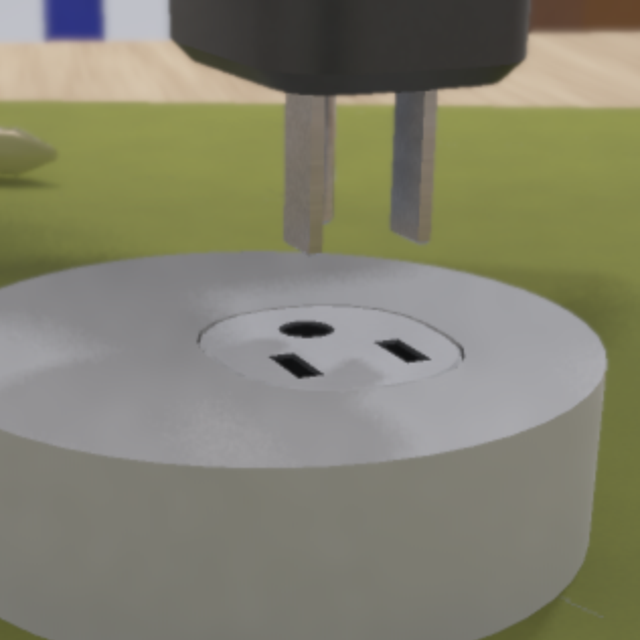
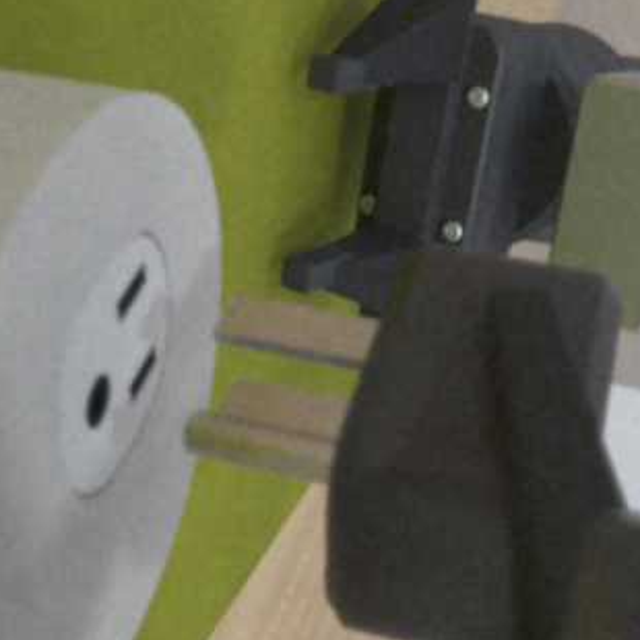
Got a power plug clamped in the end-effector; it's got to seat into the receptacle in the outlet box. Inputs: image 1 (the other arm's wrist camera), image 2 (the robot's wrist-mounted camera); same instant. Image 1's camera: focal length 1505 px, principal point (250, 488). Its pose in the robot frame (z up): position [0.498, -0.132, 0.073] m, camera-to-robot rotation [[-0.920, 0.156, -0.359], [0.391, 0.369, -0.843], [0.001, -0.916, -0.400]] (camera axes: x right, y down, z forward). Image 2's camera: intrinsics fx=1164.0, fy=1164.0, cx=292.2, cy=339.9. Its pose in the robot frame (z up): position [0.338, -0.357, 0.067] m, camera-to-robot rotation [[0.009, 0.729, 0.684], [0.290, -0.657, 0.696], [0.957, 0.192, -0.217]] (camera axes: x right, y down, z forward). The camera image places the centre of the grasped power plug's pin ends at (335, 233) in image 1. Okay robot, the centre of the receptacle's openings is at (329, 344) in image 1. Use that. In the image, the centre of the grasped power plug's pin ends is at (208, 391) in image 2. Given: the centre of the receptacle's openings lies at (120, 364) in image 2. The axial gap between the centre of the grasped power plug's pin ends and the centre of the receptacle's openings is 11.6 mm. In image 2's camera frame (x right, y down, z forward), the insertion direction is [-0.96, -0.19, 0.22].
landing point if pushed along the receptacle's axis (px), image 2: (108, 369)
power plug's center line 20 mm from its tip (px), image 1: (340, 43)

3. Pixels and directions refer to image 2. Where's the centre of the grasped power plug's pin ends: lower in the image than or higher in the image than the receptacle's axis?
lower

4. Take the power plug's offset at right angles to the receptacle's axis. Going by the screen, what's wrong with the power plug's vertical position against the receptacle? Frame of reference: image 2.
It's low
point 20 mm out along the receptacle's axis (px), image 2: (292, 401)
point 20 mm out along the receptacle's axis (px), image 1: (333, 161)

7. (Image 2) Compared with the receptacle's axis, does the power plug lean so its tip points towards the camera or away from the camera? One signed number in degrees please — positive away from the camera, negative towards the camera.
0

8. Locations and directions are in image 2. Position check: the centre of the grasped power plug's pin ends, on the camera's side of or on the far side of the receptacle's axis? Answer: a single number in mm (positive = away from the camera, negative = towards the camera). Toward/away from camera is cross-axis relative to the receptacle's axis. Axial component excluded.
-3
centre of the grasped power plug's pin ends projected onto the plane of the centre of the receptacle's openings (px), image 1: (333, 335)

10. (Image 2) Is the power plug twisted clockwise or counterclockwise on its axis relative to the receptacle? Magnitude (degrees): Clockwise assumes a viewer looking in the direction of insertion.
0 degrees
